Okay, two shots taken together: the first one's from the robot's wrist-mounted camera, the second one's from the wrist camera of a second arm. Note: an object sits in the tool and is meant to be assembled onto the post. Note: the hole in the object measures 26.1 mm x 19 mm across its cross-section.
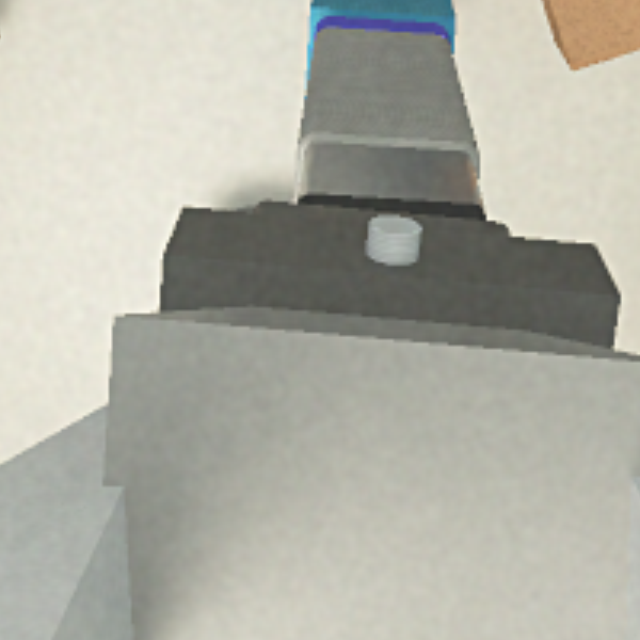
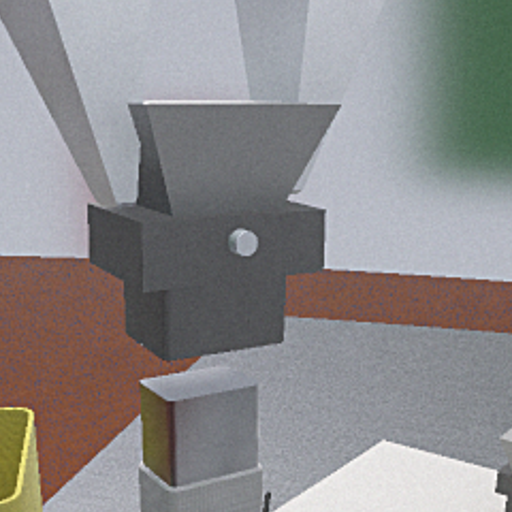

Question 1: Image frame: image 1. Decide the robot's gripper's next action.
Tilt the object's rear end 2.0 degrees farther from the camera, pivoting on its leading end. Shift the object 2 mm right and 1 mm closer to the camera. Then guide it straight on.
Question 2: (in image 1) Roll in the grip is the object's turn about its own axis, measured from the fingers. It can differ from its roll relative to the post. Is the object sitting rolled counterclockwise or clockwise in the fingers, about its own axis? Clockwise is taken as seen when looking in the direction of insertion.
Clockwise
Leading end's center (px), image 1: (373, 303)
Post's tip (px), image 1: (387, 261)
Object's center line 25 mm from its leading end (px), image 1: (375, 401)
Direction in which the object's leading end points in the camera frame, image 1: [-0.02, -0.22, 0.98]
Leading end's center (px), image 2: (203, 337)
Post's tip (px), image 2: (199, 382)
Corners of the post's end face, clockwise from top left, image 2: (137, 380), (225, 364), (262, 383), (169, 402)
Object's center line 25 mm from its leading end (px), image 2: (203, 231)
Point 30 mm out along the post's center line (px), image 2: (197, 255)
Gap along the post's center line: 10 mm
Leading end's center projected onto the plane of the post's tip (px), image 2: (203, 379)
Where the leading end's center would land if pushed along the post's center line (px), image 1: (372, 269)
